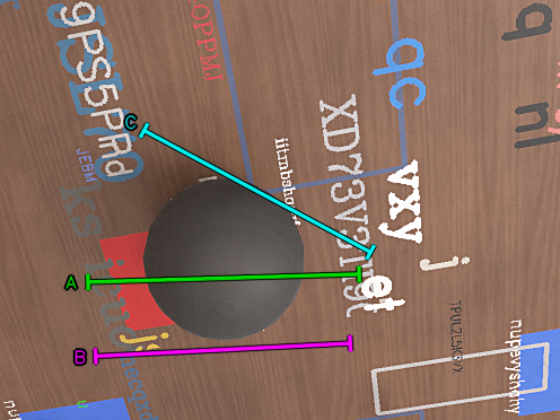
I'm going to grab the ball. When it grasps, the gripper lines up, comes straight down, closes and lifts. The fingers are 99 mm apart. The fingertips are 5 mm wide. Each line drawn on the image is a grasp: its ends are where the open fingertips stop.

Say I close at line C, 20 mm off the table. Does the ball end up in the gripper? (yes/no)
no
